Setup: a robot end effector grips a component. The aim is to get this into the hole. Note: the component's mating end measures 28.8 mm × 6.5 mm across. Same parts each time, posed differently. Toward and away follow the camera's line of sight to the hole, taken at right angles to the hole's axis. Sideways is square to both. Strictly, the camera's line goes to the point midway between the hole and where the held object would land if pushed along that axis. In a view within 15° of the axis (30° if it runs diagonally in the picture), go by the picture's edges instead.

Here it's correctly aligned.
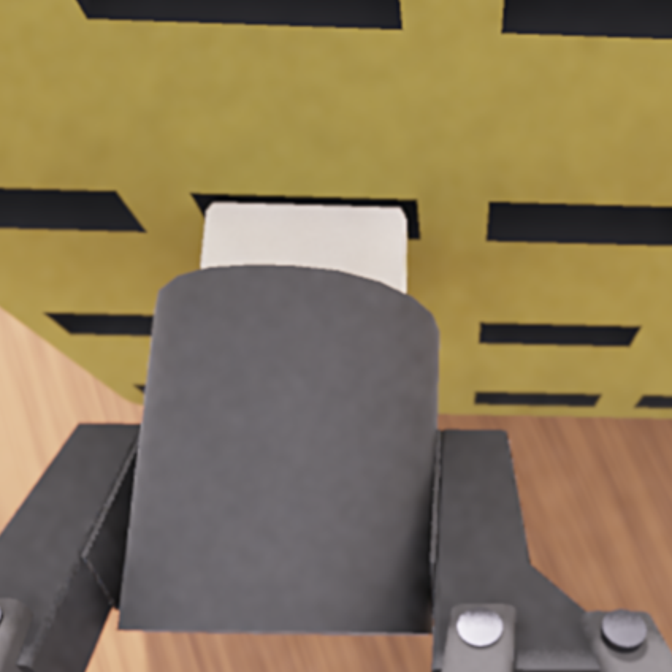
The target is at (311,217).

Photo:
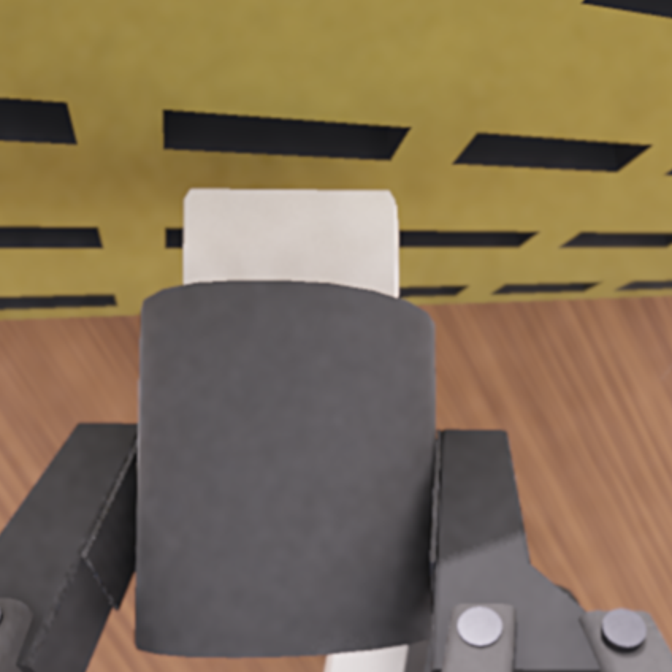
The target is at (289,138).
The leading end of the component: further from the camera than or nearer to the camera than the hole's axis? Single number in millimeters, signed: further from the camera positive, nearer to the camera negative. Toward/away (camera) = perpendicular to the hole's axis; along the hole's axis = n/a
2.3
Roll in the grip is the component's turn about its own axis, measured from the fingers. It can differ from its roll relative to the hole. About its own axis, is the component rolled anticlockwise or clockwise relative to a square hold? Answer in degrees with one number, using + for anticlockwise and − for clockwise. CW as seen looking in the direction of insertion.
-1
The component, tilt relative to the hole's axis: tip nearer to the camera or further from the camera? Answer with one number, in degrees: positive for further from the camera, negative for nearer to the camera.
4
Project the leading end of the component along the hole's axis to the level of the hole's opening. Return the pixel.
(287,146)

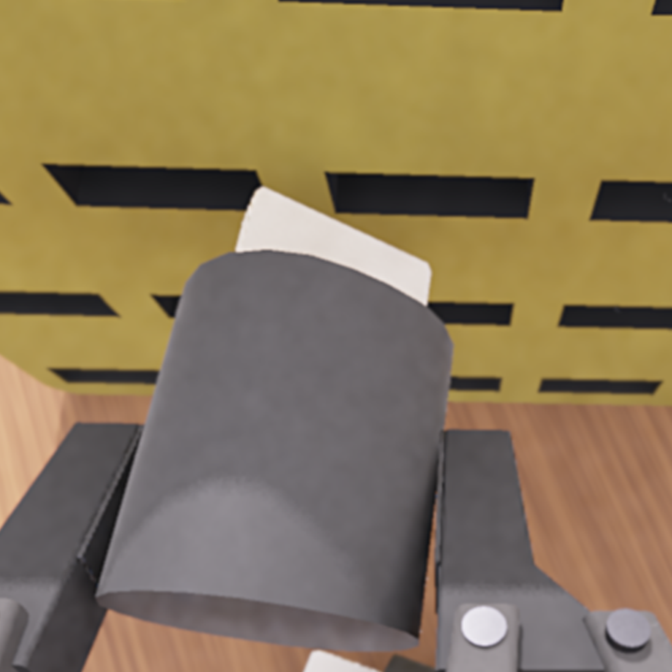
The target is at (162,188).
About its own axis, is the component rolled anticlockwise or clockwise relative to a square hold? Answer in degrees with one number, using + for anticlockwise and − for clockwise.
-30
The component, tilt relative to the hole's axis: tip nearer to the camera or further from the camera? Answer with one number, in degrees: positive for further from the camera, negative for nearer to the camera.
5
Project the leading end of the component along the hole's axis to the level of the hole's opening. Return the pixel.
(345,193)

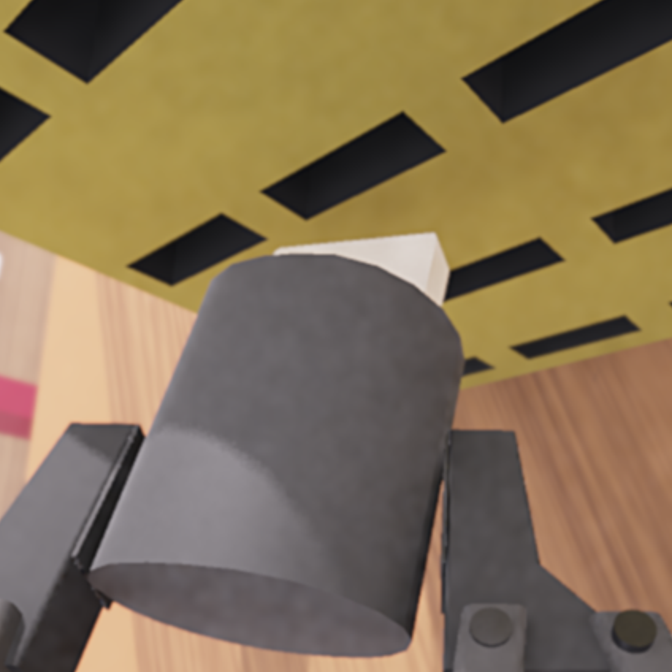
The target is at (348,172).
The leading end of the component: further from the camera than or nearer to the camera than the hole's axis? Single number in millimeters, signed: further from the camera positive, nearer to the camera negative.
2.6
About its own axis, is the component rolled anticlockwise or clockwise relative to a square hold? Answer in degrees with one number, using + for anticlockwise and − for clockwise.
16
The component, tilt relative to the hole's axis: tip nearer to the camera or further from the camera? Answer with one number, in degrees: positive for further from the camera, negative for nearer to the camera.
13
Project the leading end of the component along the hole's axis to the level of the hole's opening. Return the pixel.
(365,184)

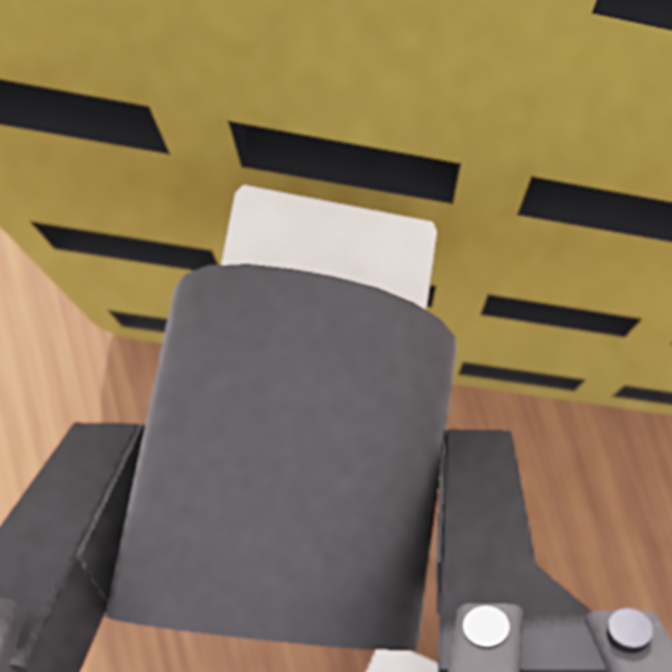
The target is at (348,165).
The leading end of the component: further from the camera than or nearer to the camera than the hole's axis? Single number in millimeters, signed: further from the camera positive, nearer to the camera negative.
2.3
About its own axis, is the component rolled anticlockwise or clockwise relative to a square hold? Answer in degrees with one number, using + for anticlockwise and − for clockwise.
-7
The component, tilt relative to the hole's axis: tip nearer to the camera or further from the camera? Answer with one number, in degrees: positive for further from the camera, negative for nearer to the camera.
0
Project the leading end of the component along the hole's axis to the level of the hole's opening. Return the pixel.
(346,174)

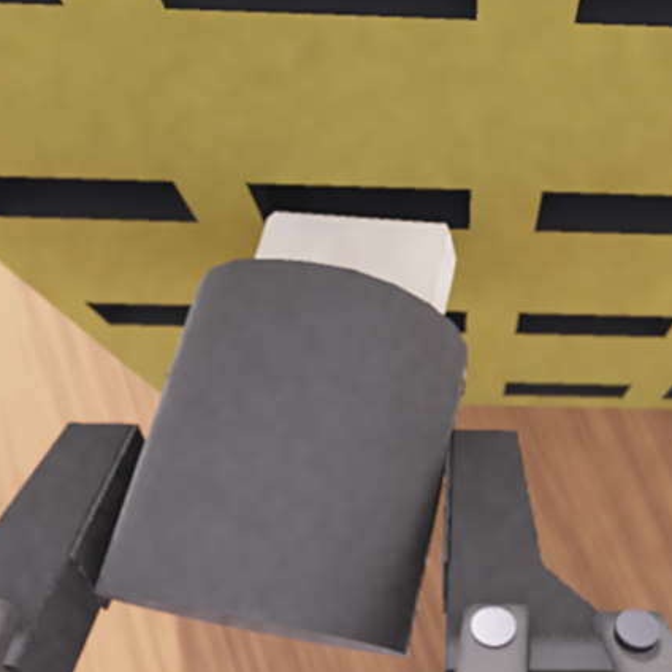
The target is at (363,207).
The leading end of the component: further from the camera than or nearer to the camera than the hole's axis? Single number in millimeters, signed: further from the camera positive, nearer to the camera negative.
2.4
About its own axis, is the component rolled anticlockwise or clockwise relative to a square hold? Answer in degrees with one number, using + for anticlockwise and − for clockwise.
9
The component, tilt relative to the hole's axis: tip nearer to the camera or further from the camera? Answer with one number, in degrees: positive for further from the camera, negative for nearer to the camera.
3
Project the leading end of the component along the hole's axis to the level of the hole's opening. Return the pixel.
(365,216)
